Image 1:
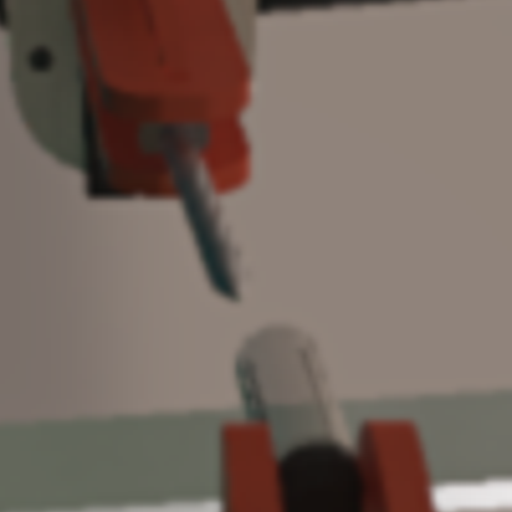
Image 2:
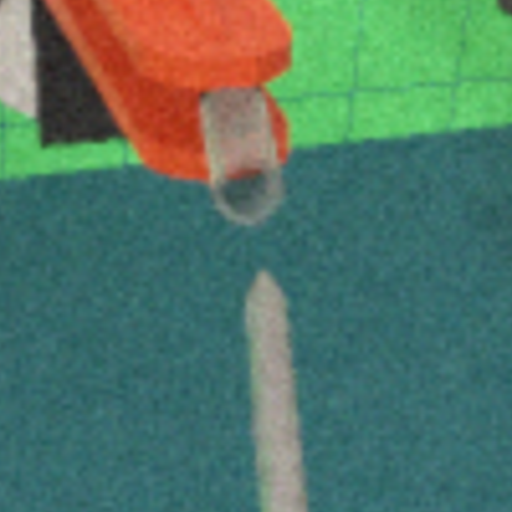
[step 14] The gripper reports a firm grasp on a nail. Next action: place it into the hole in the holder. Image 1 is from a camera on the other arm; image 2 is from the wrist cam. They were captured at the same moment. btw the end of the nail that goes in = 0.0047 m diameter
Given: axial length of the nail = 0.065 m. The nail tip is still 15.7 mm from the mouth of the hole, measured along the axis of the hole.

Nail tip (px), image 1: (237, 299)
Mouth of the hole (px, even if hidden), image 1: (277, 364)
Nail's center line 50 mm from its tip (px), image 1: (185, 166)
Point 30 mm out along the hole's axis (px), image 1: (244, 253)
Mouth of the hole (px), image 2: (248, 191)
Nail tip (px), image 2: (262, 271)
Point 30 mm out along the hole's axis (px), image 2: (271, 315)
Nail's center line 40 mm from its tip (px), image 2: (281, 479)
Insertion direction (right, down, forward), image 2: [-0.06, -0.65, 0.75]
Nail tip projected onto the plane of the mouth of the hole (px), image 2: (251, 210)
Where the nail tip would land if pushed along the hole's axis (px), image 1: (254, 361)
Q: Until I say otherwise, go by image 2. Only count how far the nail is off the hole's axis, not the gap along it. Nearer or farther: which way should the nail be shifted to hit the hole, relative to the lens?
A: Nearer
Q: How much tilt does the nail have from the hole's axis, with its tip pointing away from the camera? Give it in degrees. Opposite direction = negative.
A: -1
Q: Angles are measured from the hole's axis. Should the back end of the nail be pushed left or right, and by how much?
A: Right, 3°
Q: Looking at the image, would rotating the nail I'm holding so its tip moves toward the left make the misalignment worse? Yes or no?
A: No
